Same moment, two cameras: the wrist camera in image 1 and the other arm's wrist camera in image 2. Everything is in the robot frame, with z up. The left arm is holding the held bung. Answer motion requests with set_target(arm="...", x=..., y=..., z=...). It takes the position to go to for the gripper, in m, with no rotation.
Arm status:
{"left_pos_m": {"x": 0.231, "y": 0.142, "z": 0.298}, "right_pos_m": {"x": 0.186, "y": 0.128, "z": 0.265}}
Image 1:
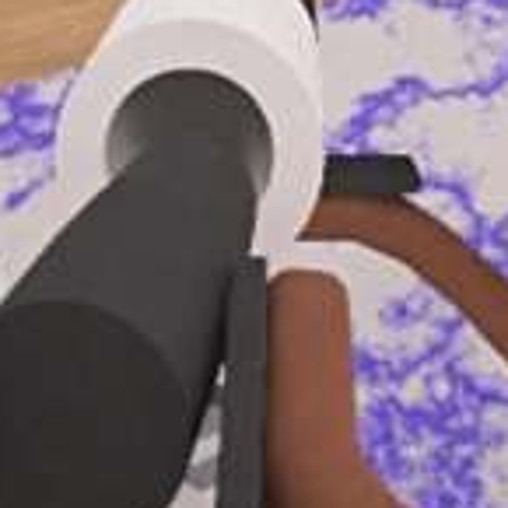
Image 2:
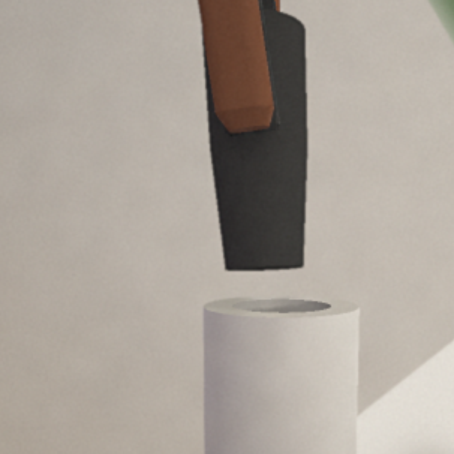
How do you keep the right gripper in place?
set_target(arm="right", x=0.186, y=0.128, z=0.265)
